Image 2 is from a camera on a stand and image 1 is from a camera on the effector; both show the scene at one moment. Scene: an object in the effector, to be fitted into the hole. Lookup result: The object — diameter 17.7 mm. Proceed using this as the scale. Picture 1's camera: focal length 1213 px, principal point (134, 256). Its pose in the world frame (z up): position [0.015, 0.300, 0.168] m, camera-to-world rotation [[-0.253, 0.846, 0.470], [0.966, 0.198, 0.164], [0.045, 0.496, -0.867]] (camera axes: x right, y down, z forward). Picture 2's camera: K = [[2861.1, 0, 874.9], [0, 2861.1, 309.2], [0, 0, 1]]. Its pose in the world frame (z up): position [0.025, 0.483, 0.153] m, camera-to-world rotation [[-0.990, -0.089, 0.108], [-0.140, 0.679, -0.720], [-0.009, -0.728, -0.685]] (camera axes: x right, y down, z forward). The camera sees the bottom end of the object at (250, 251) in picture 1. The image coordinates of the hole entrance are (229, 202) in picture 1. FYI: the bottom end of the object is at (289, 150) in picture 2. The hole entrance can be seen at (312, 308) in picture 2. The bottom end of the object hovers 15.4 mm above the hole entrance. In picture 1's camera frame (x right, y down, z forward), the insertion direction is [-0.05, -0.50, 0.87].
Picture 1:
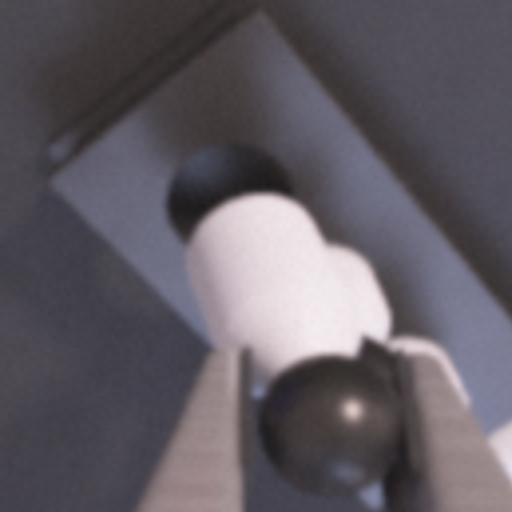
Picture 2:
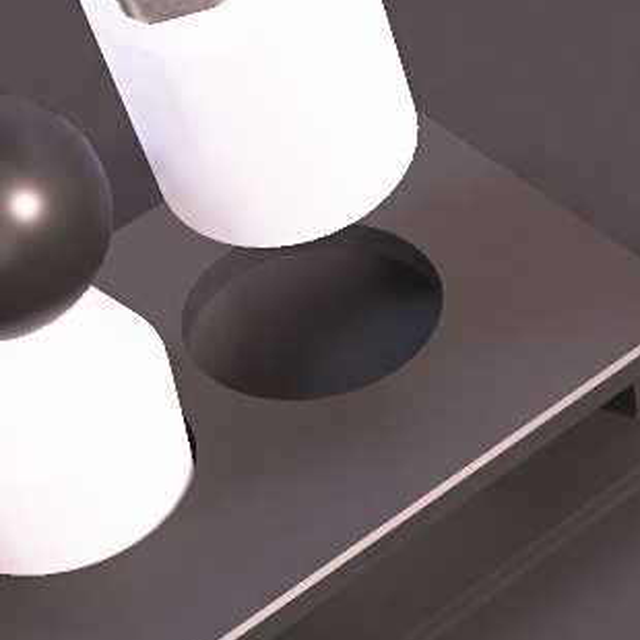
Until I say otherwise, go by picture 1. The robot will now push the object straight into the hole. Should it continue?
No. Tilt the object's tail end 6 deg left and 7 deg toward the camera, pivoting on its leading end. Shift the object 1 mm left. Then slide it straight in.

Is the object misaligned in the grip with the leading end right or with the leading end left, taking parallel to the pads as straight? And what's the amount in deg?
14 deg left
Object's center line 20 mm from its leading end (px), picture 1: (294, 345)
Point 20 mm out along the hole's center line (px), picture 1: (247, 273)
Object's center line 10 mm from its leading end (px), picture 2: (252, 49)
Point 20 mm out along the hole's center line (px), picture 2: (269, 90)
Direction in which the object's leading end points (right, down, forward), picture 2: [0.08, 0.62, 0.78]
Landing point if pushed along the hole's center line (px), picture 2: (321, 316)
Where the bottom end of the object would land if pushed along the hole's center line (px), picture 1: (236, 198)

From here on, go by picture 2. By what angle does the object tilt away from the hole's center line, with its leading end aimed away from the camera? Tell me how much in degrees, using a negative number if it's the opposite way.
7

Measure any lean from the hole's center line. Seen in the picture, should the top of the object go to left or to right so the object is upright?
right

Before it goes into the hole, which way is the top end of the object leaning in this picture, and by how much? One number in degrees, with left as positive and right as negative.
6°
